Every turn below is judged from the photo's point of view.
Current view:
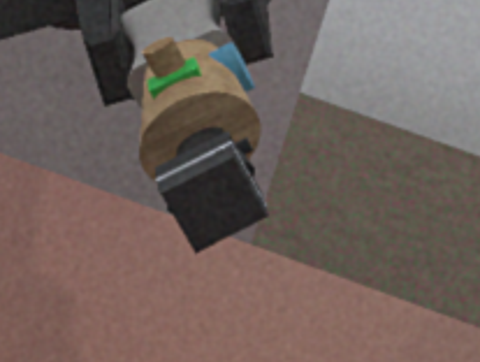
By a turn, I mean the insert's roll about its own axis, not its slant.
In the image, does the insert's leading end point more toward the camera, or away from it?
toward

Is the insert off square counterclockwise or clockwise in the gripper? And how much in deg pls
11.0° counterclockwise

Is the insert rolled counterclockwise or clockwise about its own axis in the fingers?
counterclockwise
